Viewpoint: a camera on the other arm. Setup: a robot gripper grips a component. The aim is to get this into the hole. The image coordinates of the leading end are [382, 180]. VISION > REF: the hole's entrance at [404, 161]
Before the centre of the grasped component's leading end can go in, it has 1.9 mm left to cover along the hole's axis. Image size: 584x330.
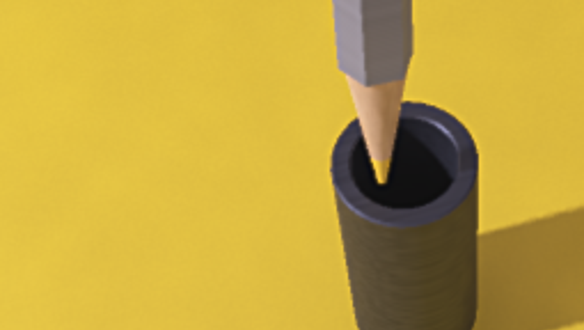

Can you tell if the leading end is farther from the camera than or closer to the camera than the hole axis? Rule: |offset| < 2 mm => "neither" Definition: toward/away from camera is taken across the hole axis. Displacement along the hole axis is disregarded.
closer

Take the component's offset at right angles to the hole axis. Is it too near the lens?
Yes

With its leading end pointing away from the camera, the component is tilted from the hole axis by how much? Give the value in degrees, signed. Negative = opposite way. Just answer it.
-10

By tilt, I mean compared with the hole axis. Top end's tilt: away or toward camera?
away

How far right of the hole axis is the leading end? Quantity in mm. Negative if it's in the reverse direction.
-4

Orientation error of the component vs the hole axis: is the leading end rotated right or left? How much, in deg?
left, 2 degrees

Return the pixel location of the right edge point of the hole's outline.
[457, 156]

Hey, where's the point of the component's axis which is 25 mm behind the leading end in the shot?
[375, 57]

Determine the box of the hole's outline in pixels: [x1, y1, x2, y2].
[351, 116, 457, 207]

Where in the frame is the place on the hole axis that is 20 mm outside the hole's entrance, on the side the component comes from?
[398, 83]

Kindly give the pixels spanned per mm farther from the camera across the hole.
5.7

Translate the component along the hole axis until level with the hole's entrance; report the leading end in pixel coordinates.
[382, 187]
